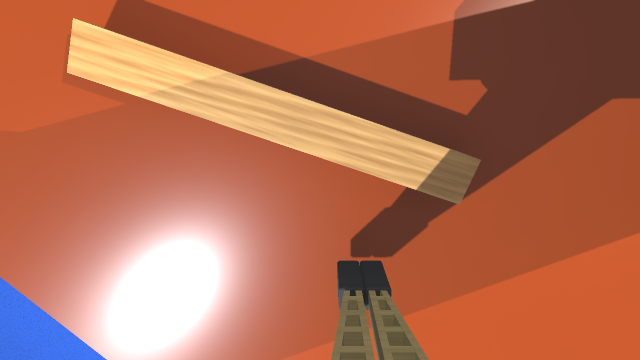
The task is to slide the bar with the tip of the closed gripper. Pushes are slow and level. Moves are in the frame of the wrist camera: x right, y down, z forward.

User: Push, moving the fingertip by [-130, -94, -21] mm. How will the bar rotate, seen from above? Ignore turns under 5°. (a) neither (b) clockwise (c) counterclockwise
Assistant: a
